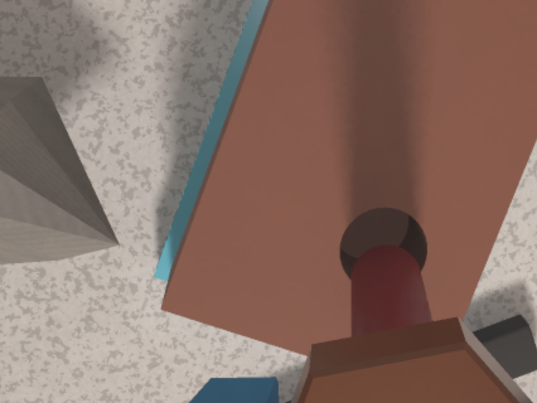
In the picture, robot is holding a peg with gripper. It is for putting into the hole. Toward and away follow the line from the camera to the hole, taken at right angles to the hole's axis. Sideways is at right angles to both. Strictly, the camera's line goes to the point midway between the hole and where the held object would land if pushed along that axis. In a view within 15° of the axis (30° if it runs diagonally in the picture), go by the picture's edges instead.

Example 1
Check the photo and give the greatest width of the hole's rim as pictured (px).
89

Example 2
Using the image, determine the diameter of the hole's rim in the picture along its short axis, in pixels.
85

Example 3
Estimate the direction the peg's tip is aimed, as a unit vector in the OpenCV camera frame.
[-0.09, -0.20, 0.98]

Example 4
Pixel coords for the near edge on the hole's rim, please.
(365, 211)

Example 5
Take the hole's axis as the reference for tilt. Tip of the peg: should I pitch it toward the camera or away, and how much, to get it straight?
Toward, 3°

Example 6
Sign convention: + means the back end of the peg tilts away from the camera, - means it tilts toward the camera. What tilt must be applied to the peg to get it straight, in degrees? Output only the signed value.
+3

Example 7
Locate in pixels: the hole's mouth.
(383, 250)

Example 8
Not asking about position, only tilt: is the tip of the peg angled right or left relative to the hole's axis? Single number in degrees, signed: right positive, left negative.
4

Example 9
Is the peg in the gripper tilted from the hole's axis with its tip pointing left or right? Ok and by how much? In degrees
4° right

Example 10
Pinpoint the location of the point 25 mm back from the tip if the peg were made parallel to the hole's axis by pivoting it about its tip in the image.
(410, 329)

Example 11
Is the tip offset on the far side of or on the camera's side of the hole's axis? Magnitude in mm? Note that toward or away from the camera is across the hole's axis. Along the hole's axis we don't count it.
3.6 mm to the far side

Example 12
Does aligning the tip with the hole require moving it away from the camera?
no

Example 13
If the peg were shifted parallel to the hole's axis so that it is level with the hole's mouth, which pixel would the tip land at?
(385, 276)

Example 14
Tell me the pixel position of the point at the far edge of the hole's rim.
(401, 288)

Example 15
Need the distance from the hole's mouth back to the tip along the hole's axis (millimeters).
0.5
